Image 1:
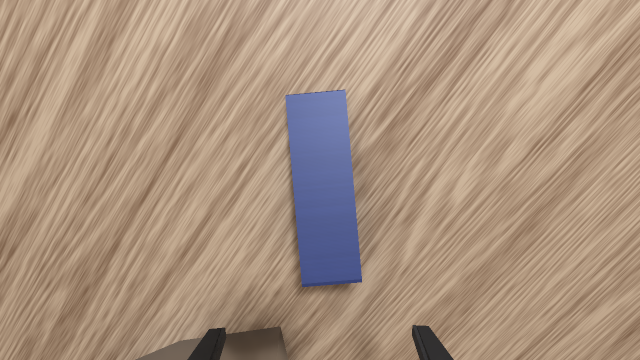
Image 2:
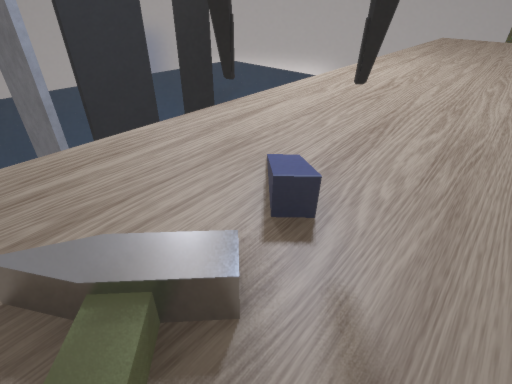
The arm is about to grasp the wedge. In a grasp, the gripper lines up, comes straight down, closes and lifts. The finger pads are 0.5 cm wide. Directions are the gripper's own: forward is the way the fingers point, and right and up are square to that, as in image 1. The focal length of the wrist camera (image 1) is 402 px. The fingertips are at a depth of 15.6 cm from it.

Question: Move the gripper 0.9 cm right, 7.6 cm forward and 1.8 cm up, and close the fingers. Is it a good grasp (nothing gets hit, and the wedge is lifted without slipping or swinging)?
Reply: Yes
